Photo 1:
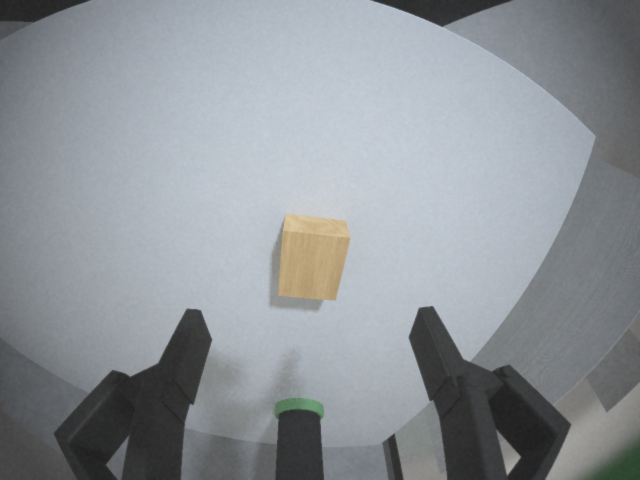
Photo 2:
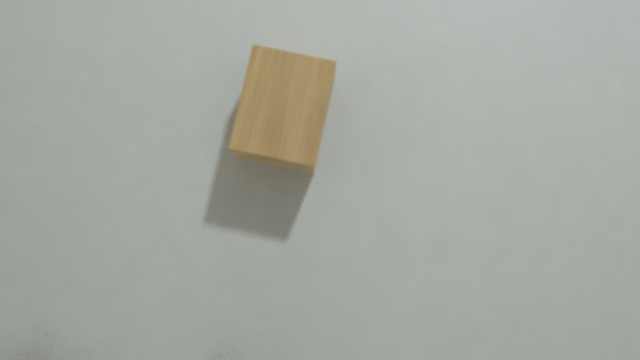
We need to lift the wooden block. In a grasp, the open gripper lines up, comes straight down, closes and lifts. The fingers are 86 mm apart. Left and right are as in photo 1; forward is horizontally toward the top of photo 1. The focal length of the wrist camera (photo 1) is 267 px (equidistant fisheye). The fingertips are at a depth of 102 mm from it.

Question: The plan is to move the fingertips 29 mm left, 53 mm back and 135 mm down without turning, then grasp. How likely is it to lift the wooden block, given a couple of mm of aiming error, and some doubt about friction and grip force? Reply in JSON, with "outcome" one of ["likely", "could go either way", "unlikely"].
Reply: {"outcome": "unlikely"}

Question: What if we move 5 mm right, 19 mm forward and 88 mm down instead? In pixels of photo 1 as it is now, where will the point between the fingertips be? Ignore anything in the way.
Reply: [316, 199]

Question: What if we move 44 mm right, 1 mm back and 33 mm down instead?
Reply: [395, 276]

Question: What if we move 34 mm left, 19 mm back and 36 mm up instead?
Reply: [222, 426]

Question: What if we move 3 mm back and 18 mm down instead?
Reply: [309, 303]
